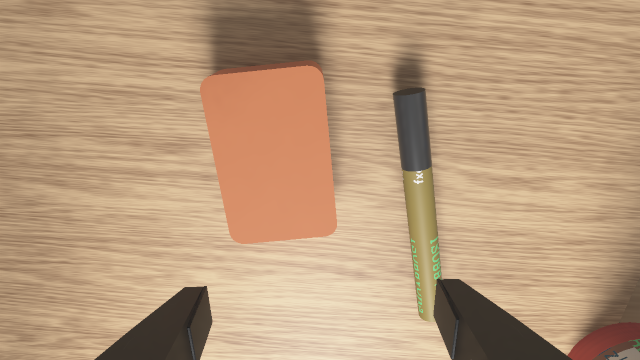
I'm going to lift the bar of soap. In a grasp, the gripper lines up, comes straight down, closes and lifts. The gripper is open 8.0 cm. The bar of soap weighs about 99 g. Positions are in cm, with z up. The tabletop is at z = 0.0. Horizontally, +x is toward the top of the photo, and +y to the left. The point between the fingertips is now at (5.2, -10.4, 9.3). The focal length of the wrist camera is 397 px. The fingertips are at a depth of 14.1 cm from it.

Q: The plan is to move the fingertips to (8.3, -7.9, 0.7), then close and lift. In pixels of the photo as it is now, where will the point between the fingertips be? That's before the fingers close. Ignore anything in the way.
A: (272, 147)

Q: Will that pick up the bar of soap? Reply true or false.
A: true

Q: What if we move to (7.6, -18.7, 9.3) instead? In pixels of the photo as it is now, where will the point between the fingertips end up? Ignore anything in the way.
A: (568, 240)

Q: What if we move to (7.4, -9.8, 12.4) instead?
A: (302, 311)

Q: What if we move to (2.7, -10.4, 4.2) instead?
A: (320, 275)

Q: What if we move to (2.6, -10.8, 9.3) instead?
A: (331, 356)

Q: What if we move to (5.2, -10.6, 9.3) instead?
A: (327, 300)

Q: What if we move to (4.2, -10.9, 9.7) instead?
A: (336, 330)
